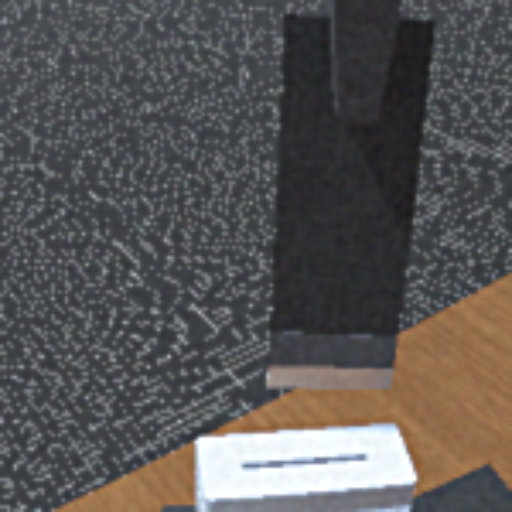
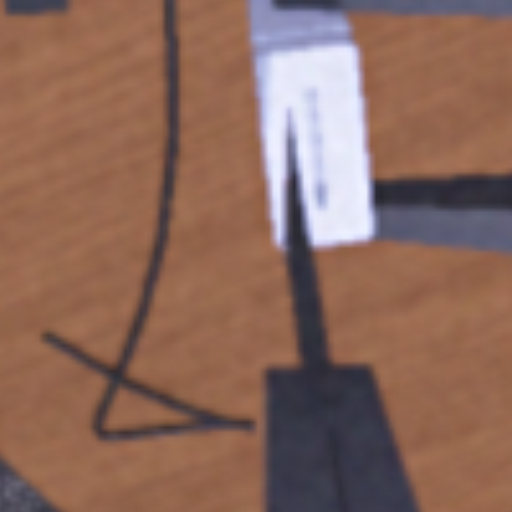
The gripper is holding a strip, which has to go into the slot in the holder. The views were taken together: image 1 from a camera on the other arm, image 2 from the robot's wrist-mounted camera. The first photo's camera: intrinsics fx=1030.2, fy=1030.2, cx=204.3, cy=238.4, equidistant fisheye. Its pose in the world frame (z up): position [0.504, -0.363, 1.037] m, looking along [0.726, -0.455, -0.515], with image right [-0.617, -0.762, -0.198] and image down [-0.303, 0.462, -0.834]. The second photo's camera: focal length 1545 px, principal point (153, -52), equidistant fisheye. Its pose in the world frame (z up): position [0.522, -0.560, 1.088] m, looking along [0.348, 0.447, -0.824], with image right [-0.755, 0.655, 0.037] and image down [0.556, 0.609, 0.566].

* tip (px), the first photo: (328, 387)
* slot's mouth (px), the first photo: (305, 460)
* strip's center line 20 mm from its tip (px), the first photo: (339, 275)
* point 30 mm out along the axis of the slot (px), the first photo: (319, 297)
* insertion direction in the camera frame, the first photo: [-0.01, 0.86, 0.50]
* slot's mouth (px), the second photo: (315, 150)
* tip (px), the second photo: (285, 169)
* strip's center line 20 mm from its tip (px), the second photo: (297, 250)
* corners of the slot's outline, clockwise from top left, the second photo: (304, 90), (314, 89), (326, 207), (317, 208)
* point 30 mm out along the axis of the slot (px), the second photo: (337, 269)
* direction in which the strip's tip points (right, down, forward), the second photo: [0.00, -0.38, 0.92]
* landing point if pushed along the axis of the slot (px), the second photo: (280, 131)
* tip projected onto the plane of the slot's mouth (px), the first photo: (323, 438)
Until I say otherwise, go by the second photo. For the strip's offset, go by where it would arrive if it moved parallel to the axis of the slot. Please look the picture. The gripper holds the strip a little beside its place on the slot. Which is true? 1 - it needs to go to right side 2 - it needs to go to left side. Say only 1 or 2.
1
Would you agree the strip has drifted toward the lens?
Yes
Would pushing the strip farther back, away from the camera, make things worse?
No
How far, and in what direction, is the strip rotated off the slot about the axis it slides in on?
8 degrees clockwise
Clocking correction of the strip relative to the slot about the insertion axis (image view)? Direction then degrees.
CCW 8 deg
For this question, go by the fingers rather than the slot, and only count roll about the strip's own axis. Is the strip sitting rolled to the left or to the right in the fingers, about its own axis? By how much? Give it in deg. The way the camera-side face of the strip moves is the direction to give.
1 degree right
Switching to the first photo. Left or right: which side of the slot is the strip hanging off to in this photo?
right
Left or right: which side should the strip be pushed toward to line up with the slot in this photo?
left
